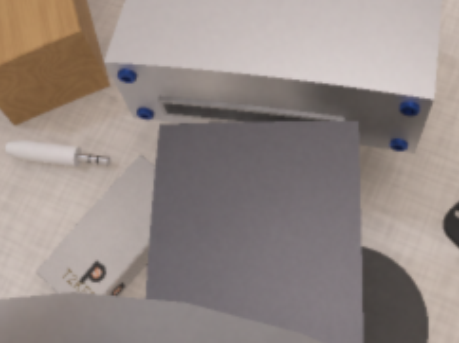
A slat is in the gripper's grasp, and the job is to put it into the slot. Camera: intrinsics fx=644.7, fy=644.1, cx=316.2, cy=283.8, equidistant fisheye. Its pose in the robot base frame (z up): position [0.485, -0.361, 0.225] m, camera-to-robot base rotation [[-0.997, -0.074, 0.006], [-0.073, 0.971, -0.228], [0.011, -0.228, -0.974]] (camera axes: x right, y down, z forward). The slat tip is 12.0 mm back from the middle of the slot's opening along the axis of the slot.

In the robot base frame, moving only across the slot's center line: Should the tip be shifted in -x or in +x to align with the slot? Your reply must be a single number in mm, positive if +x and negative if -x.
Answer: 5.8
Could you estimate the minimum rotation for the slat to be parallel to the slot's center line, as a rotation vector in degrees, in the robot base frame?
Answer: [0, 0, -8]
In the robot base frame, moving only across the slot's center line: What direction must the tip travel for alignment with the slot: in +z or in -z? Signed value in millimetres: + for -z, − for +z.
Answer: 19.4
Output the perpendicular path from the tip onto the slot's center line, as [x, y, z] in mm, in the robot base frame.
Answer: [5.8, -0.4, -19.4]
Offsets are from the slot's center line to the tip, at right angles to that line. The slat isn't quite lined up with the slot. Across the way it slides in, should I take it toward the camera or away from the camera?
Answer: away
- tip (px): (258, 125)
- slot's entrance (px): (250, 117)
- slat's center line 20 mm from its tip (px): (255, 199)
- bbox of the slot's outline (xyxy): [162, 102, 341, 134]
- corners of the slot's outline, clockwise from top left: (162, 102), (341, 123), (340, 134), (166, 113)
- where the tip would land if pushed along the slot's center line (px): (266, 85)
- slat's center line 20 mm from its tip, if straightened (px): (243, 199)
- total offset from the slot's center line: 20.3 mm
